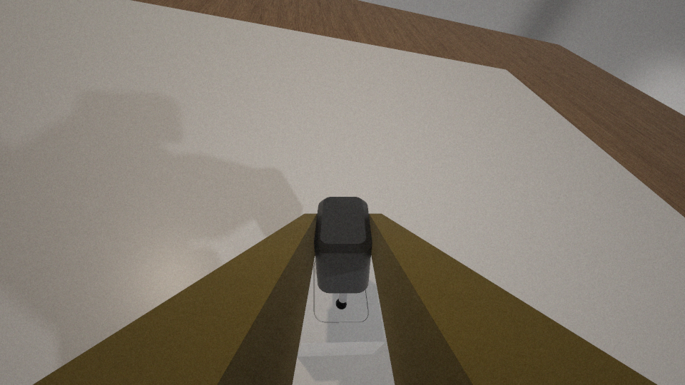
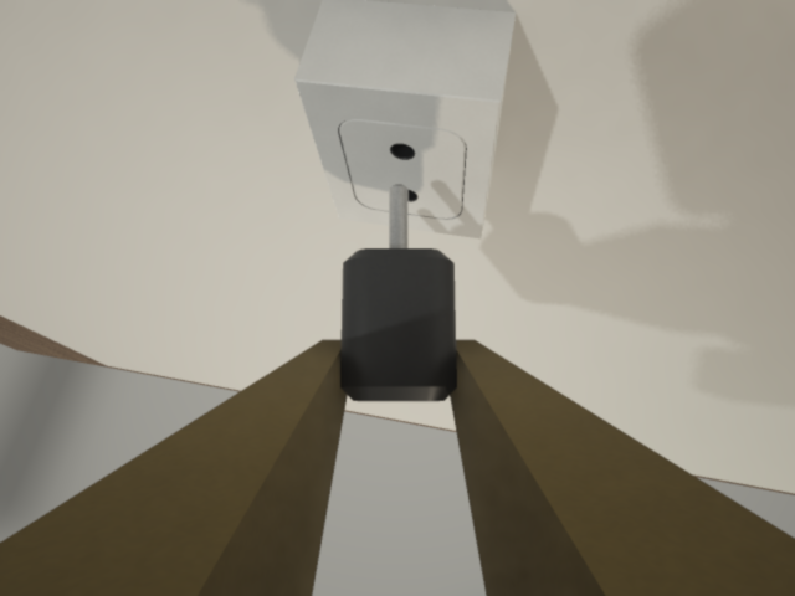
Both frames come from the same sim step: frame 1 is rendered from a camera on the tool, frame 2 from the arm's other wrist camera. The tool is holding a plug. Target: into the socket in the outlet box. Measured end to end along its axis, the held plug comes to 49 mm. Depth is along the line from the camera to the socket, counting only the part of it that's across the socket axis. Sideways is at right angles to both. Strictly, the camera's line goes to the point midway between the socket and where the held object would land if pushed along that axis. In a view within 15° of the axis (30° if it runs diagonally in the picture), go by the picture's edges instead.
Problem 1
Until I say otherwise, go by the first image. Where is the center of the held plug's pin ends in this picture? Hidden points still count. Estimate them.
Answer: (342, 284)

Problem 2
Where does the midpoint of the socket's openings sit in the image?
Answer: (340, 287)

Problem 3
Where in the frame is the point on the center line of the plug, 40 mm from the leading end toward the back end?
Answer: (343, 232)

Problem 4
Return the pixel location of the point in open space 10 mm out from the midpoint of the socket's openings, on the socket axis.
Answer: (343, 280)

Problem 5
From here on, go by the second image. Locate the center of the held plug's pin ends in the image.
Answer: (398, 202)

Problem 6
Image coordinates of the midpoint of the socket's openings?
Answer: (404, 175)

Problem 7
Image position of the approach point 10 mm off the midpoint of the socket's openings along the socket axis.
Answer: (397, 207)

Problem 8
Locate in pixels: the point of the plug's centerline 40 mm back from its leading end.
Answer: (398, 362)

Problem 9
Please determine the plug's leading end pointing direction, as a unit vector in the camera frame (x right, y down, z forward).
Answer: [0.00, -0.98, 0.19]

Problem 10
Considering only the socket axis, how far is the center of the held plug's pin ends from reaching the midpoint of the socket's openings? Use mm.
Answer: 10.1 mm

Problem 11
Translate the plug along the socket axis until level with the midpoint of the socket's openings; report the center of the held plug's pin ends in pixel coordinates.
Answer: (406, 169)

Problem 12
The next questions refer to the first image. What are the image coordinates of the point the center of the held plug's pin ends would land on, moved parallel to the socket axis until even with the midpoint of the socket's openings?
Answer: (339, 292)

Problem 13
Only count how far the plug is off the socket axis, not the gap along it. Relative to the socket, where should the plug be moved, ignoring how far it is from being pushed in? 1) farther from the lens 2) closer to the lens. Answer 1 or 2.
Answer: 1

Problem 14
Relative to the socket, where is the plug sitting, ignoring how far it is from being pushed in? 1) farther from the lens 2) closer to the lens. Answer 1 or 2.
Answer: 2

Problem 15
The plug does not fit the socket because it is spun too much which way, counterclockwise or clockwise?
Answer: clockwise

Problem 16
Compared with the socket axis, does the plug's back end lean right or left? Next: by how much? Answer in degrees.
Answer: Left, 15°

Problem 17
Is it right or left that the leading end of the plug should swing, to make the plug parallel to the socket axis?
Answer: Left
